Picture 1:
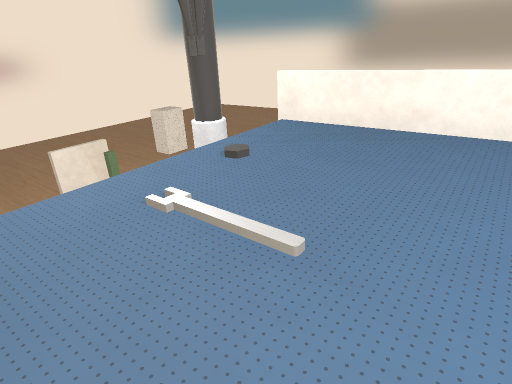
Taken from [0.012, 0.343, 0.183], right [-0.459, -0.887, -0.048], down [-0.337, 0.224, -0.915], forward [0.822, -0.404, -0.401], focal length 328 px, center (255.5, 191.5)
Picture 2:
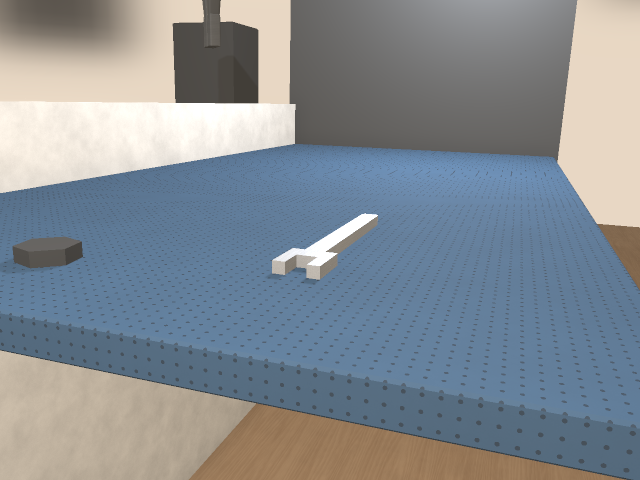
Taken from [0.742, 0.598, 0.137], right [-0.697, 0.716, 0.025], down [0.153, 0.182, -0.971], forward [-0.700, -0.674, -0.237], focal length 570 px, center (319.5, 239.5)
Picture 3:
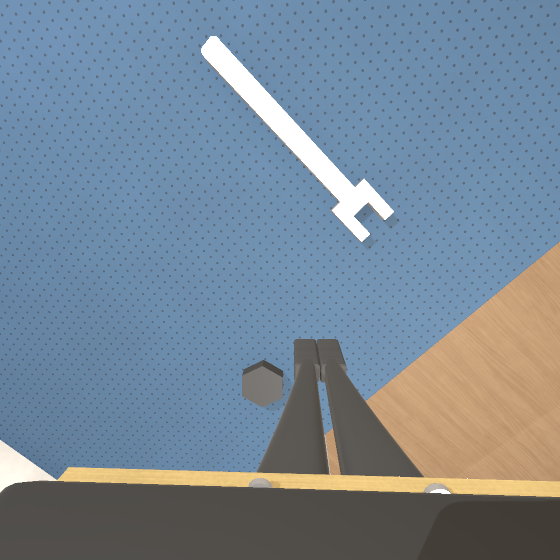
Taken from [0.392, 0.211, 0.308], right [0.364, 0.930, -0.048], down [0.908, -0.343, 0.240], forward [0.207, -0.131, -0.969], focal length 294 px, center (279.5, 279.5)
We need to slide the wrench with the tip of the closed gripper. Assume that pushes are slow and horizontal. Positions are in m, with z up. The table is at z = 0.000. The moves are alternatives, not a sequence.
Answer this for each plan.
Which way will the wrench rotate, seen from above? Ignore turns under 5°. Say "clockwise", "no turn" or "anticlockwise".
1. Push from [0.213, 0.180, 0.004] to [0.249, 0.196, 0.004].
no turn
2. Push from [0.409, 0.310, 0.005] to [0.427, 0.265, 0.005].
clockwise
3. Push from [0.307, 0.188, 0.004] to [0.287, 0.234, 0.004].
clockwise
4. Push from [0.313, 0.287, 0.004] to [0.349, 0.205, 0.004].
anticlockwise
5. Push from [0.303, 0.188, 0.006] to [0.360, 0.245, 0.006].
no turn
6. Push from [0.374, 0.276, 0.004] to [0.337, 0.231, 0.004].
no turn
